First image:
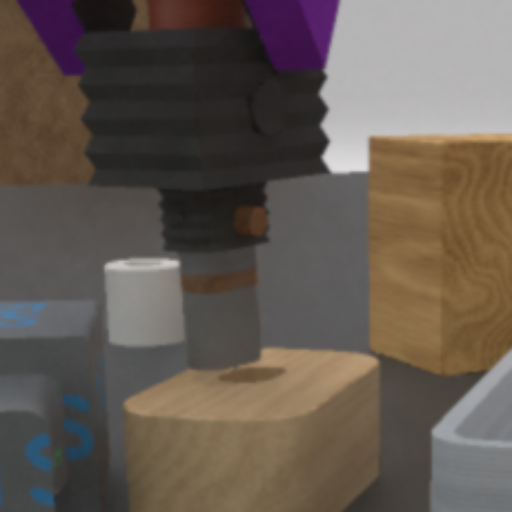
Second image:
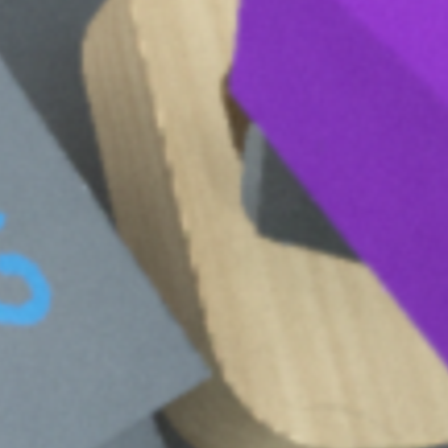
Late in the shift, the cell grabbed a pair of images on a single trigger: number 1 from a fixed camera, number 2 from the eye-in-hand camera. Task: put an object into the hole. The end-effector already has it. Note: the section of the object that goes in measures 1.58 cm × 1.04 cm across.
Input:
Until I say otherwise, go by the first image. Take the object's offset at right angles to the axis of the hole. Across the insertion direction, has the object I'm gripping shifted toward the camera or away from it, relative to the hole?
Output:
It has shifted toward the camera.

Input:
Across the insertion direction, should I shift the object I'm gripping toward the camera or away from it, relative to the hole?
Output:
I should shift it away from the camera.

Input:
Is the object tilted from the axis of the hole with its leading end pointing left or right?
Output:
right

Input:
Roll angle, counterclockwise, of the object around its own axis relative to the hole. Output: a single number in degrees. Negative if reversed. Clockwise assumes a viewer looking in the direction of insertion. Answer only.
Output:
-20

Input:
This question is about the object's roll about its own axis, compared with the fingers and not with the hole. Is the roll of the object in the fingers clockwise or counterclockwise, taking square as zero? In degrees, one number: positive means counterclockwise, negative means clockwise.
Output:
-20
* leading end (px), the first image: [225, 362]
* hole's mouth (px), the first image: [252, 373]
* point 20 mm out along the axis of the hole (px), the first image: [249, 270]
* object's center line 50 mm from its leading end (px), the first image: [206, 86]
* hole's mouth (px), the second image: [272, 120]
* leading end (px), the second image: [284, 180]
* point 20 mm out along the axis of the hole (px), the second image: [340, 63]
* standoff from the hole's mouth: 3.7 mm
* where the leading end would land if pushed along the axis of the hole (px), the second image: [272, 188]
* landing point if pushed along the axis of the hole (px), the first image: [225, 381]
